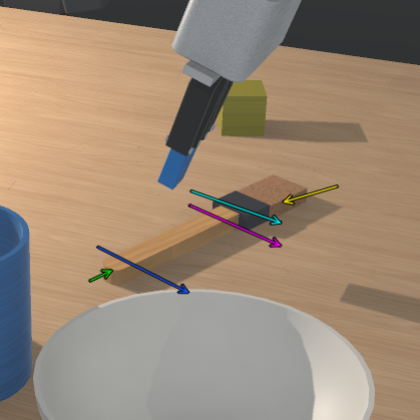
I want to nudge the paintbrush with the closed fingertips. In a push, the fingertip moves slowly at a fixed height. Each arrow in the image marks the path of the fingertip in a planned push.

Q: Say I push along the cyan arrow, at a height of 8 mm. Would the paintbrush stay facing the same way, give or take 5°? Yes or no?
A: No
